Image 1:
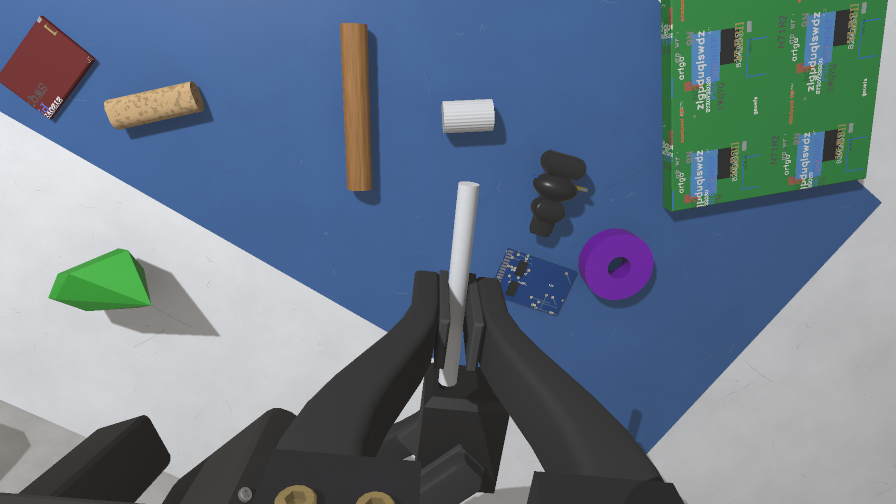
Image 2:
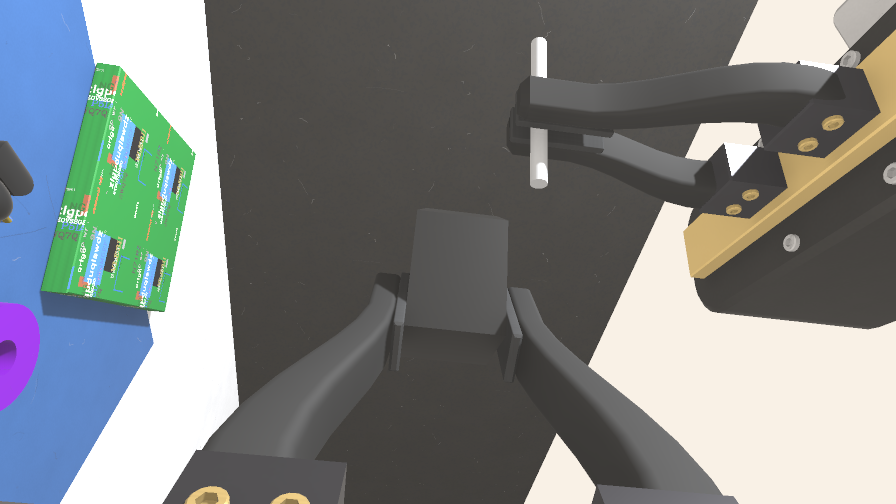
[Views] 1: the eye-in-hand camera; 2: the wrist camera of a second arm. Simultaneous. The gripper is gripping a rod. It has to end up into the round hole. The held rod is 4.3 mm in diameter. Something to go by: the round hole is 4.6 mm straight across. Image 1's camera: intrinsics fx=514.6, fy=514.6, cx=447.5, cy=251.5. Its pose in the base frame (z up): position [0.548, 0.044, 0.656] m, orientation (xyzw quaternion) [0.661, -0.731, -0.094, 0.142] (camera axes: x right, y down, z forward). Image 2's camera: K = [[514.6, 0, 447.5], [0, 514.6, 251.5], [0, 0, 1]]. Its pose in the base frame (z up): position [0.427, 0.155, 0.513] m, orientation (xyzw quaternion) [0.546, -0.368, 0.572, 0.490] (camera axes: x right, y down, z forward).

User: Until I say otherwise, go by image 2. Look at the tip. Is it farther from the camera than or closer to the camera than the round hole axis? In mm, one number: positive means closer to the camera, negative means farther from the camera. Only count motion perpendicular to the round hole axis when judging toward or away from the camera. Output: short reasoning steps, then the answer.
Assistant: Image 2: tip at [538, 183], round hole at [471, 221]
Image 1: tip at [447, 381], round hole at [446, 385]
Let g be the gap along the axis, d the offset away from image 2's camera, and s the offset to the right in image 2
s ≈ 16.0 mm
In image 2 it looks 10.3 mm out along the axis: 0.86 g - 0.51 d + 0.04 s = 10.3
In image 1 it looks 0.1 mm across the axis (right is positive): 1.0 d - 0.1 s = 0.1
Solving: g = 12.2 mm, d = 1.7 mm
Answer: -1.7
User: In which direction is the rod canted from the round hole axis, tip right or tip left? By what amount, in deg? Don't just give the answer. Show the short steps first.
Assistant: Tip at [538, 183]
30 mm back along its center line: [538, 91]
If it were straight, that would be at [537, 93]
The difference has a component of 0.8 px right
At about 3.71 px/mm, that's 0.8 / 3.71 = 0.2 mm
Its tail end leans asin(0.2 / 30) = 0° that way
Answer: 0 degrees
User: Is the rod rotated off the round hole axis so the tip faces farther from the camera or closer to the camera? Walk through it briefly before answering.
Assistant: Tip at [538, 183]
30 mm back along its center line: [538, 91]
If it were straight, that would be at [537, 93]
The difference has a component of 2.5 px closer to the camera
At about 2.71 px/mm, that's 2.5 / 2.71 = 0.9 mm
Its tail end leans asin(0.9 / 30) = 2° that way, so its tip points farther from the camera
Answer: Farther
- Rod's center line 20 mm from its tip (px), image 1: [455, 305]
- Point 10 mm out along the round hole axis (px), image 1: [451, 354]
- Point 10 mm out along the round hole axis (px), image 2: [473, 186]
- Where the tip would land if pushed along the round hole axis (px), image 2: [539, 226]
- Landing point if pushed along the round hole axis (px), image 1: [441, 423]
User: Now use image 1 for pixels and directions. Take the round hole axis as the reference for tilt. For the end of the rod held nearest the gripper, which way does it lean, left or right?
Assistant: left
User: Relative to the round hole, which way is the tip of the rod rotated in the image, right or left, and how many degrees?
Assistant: Right, 2 degrees
